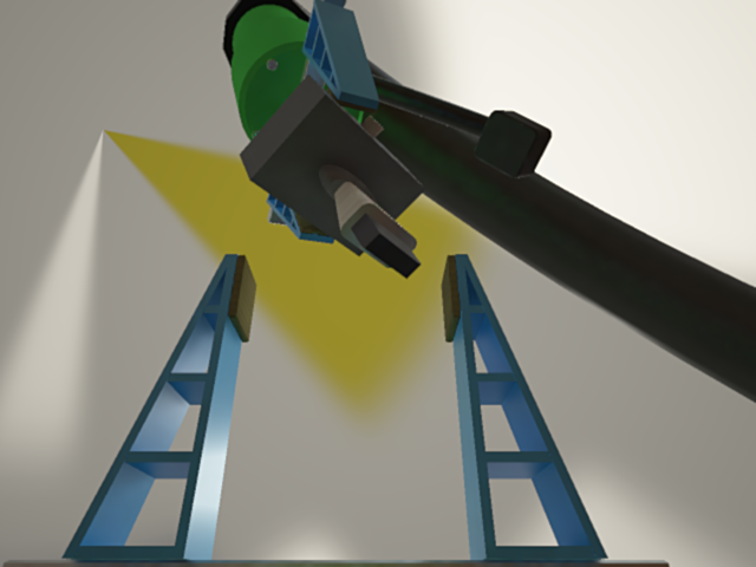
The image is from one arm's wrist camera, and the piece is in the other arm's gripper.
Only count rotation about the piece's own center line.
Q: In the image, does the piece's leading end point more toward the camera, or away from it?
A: toward
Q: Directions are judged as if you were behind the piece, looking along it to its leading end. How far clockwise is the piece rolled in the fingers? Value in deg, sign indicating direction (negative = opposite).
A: -28
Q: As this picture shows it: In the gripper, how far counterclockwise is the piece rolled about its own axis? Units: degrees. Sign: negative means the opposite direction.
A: -28
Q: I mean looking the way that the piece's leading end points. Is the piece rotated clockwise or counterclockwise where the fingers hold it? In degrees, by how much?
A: counterclockwise, 28 degrees
